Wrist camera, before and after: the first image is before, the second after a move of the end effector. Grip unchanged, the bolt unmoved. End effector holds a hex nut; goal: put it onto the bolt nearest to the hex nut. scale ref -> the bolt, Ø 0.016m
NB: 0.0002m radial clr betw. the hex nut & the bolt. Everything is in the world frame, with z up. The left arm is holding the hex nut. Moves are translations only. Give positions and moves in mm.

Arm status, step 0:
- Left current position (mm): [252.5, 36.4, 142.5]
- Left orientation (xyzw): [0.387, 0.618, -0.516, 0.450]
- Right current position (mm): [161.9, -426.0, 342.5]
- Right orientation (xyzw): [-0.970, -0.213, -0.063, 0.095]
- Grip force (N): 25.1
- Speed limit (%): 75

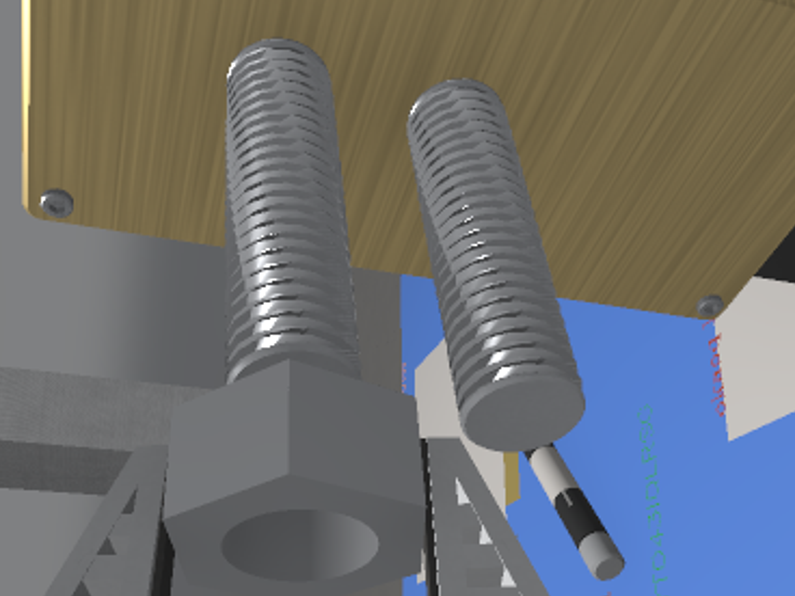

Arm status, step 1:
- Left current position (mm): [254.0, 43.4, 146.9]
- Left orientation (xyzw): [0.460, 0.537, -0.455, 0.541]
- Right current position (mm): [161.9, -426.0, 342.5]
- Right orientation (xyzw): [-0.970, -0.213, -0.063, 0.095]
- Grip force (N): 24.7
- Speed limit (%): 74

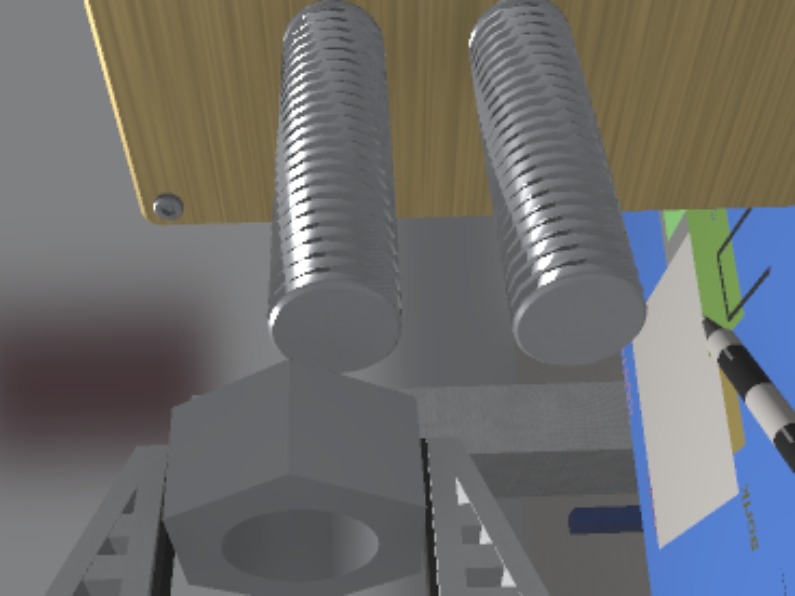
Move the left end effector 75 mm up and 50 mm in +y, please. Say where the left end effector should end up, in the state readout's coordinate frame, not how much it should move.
[254.0, 93.4, 221.9]
